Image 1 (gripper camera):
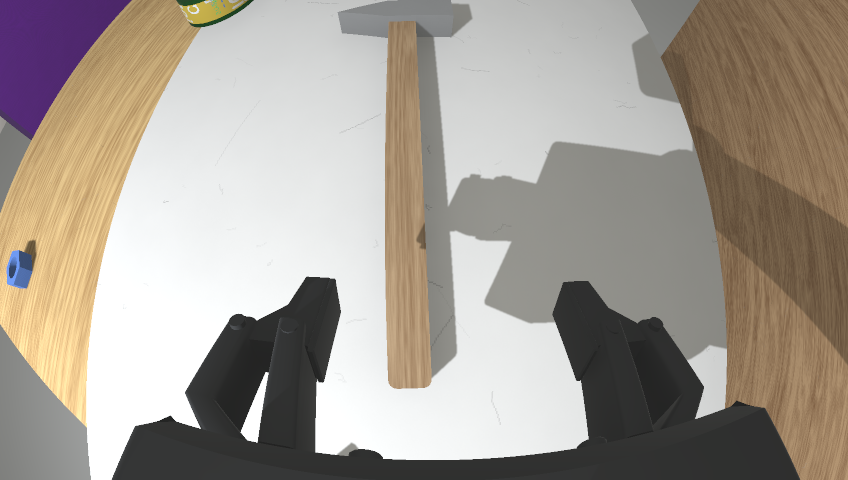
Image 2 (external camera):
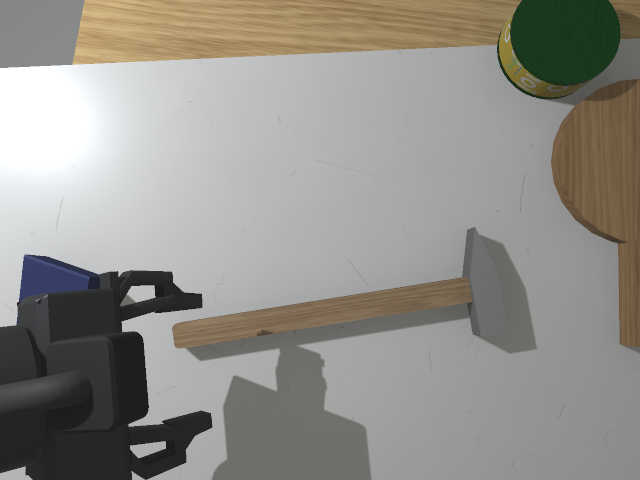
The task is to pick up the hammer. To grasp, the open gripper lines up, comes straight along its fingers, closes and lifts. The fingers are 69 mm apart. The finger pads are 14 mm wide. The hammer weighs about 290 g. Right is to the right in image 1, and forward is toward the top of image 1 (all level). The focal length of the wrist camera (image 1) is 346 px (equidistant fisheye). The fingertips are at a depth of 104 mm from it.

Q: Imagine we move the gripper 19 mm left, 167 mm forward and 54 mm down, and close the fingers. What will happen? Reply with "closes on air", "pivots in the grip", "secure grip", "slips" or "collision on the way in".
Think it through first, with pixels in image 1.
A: Open fingertips: (355, 51) and (458, 51)
Their height above the table: 17 mm
Way in: clear.
The fingers overlap it by 7 mm from their tips.
Width at the pads: 19 mm
Once gripped, the pads press on it about 5° from head-on.
Weight: about 290 g
Center of mass: (405, 34)
The pads can hold that.
Answer: secure grip

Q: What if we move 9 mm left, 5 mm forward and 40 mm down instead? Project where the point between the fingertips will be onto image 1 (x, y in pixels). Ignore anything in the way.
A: (419, 301)
